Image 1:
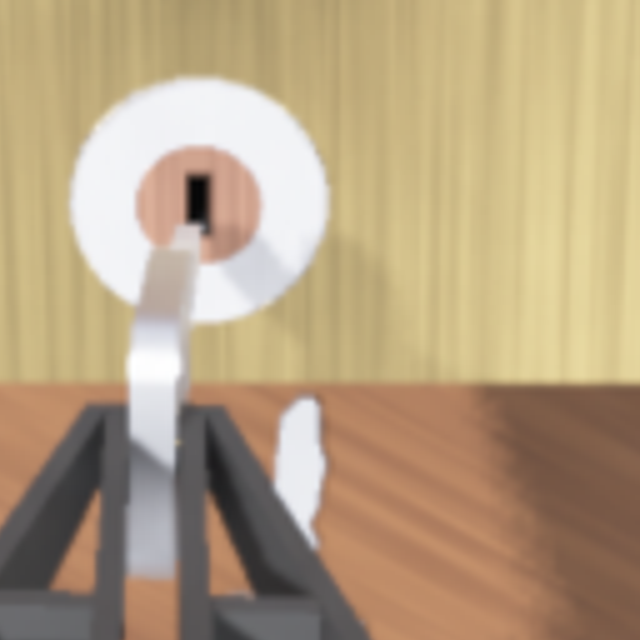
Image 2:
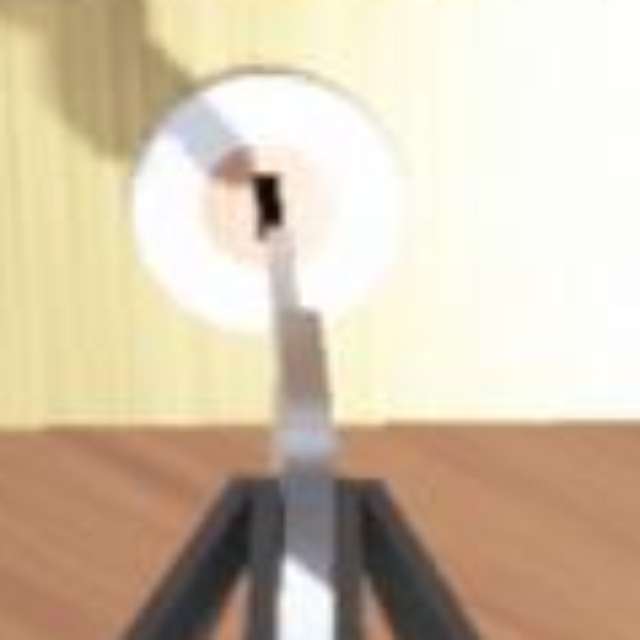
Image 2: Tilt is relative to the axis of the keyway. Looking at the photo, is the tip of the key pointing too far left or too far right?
It's pointing too far left.
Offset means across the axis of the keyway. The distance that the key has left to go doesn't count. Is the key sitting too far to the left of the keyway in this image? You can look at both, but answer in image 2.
No
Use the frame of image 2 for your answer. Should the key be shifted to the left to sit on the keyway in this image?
Yes
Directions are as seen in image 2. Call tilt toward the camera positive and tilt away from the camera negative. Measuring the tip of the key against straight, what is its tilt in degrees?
+2°
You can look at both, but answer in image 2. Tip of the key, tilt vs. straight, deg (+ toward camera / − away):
2°
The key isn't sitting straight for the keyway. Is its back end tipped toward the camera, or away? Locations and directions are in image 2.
Away
